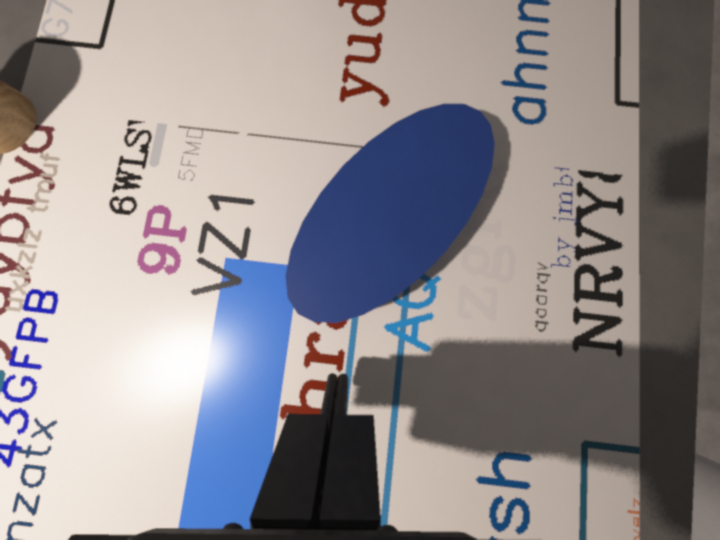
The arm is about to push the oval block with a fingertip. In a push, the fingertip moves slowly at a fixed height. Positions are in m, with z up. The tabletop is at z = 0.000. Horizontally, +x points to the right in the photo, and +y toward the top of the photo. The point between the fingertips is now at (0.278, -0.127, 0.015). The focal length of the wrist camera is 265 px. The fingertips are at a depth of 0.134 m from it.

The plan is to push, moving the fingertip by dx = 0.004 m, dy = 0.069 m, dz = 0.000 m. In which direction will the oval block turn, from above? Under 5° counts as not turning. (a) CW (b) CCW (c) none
a

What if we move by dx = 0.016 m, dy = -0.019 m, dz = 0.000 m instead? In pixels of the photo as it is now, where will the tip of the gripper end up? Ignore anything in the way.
(369, 424)

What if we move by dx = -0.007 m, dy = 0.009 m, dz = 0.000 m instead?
(324, 366)

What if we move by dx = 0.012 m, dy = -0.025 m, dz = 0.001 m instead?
(361, 438)
